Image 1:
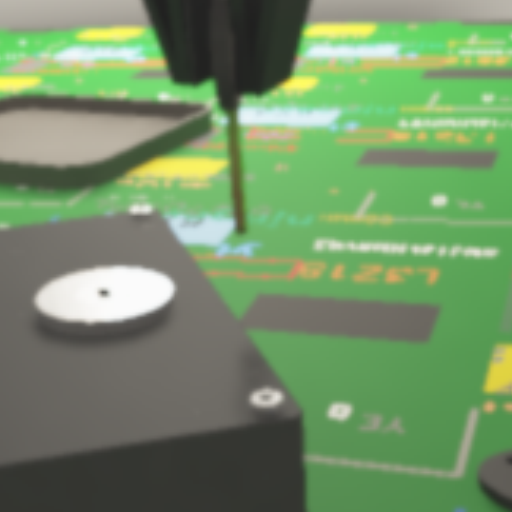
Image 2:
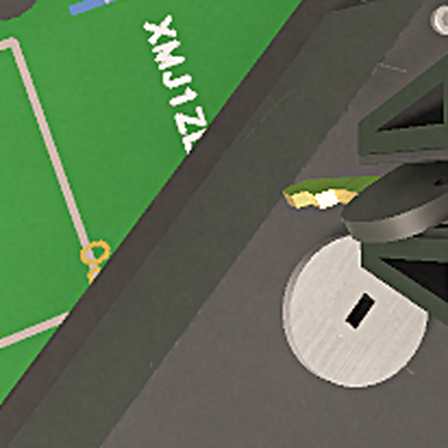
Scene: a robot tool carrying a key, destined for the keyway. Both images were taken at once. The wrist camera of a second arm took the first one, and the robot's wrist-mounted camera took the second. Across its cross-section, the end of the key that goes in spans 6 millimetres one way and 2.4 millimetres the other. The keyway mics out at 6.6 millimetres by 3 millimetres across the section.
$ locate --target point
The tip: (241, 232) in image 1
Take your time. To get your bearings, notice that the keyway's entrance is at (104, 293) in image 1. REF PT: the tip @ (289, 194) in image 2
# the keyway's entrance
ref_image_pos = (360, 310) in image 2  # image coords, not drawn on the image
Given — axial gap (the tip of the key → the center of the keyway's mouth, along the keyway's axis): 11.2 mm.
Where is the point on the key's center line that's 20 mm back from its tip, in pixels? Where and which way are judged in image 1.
(235, 142)
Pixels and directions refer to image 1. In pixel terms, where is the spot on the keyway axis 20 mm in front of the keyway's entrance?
(95, 203)
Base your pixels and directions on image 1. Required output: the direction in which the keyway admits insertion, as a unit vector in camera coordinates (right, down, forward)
[0.08, 0.94, 0.32]
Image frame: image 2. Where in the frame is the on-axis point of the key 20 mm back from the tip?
(351, 192)
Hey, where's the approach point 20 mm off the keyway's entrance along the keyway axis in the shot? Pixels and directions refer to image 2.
(414, 325)
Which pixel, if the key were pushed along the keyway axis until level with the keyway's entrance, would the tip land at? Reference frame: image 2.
(264, 192)
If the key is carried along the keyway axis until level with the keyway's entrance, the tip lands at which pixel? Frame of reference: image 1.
(244, 283)
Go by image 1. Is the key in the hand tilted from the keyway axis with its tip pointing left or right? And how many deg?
1 degree right
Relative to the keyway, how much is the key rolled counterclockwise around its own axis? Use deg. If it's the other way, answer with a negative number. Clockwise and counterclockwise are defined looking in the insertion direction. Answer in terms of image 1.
-22
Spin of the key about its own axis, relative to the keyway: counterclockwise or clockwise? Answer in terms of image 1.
clockwise
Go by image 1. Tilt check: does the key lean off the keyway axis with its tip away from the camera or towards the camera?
away
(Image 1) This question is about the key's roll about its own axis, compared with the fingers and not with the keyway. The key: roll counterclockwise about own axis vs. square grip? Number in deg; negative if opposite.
29
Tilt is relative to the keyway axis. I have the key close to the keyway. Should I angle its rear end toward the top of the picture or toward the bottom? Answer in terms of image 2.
Bottom
